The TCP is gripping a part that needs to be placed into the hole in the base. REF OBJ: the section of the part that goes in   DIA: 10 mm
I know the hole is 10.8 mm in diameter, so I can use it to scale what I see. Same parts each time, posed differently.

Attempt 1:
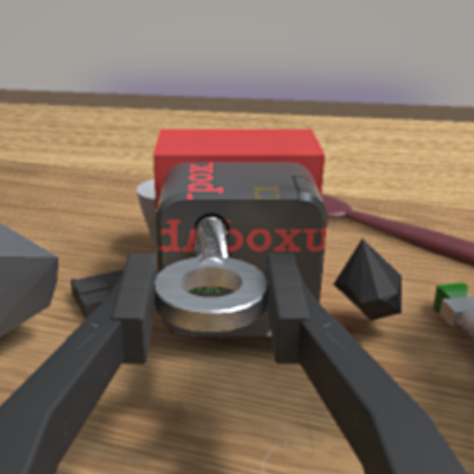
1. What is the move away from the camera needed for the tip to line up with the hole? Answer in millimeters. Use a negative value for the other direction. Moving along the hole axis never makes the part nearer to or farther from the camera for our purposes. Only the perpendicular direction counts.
0.0
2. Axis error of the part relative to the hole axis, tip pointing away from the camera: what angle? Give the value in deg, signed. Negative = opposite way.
0
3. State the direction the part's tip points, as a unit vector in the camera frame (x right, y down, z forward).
[0.00, -0.47, 0.88]

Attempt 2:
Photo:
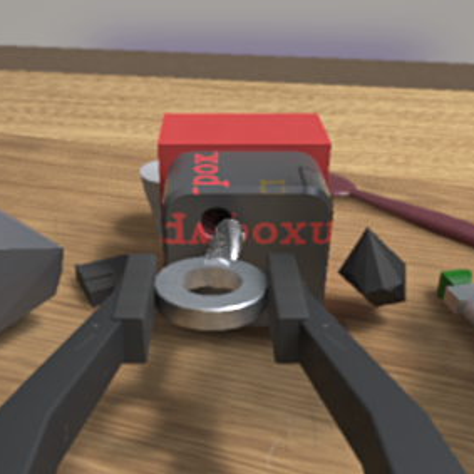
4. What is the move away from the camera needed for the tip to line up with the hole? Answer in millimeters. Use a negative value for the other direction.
-3.0
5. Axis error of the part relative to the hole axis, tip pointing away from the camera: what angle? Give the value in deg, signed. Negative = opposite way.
5
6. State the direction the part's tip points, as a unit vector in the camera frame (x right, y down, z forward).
[0.15, -0.44, 0.89]

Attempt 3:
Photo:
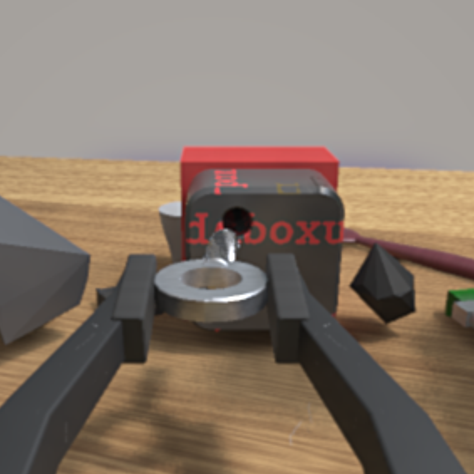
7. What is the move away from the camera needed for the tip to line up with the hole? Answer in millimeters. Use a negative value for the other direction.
-1.9
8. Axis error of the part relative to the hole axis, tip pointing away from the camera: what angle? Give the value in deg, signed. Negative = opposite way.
1
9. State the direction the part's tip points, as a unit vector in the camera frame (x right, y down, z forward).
[0.11, -0.34, 0.93]

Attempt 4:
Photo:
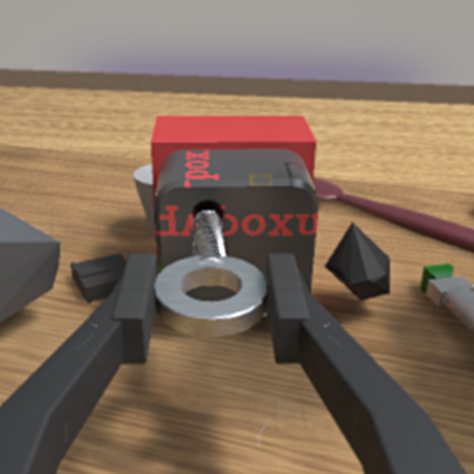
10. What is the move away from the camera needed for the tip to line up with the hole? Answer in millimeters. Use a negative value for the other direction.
2.1
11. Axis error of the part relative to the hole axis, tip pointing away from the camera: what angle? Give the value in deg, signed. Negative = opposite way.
-3
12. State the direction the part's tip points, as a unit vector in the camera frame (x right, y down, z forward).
[-0.03, -0.53, 0.85]

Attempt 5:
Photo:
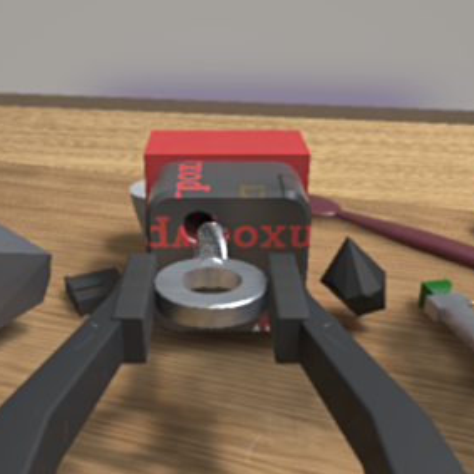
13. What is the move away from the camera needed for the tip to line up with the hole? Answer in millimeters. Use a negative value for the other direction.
-0.1
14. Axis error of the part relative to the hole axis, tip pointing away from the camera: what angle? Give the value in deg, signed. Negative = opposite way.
3
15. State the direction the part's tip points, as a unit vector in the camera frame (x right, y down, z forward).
[0.00, -0.41, 0.91]

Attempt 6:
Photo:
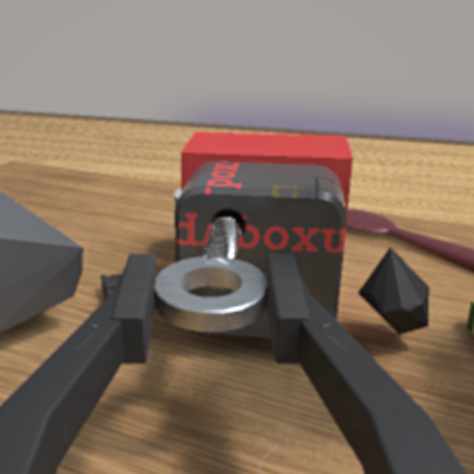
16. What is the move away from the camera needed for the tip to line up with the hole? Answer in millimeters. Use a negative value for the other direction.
-1.4
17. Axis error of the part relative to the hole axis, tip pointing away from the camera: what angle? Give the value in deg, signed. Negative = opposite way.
-3
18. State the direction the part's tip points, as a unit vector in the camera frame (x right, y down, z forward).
[0.11, -0.46, 0.88]

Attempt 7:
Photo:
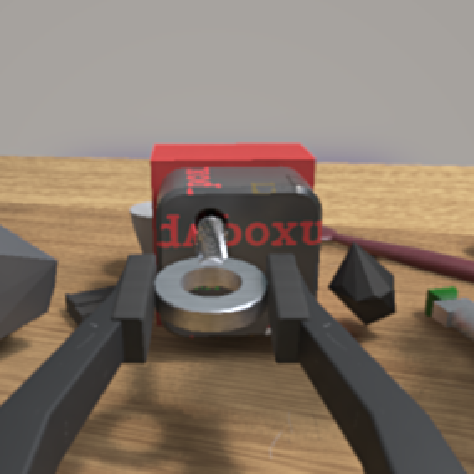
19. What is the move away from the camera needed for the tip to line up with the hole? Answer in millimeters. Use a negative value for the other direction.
-0.2
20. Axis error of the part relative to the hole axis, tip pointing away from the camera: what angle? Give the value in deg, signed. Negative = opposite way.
-6
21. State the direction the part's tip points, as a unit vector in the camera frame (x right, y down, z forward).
[0.00, -0.47, 0.88]

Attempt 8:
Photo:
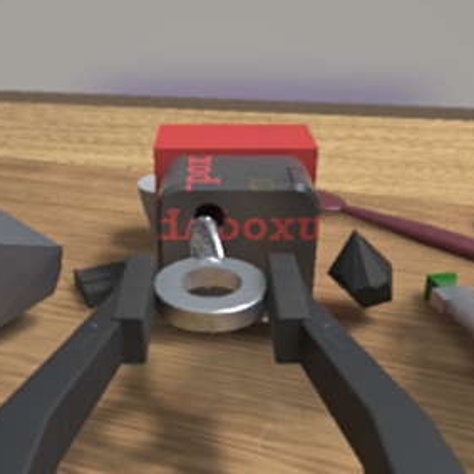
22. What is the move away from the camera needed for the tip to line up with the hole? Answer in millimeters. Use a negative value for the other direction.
0.6
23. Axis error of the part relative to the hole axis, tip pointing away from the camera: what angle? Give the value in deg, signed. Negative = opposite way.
0
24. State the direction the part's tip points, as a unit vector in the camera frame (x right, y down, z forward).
[-0.06, -0.47, 0.88]
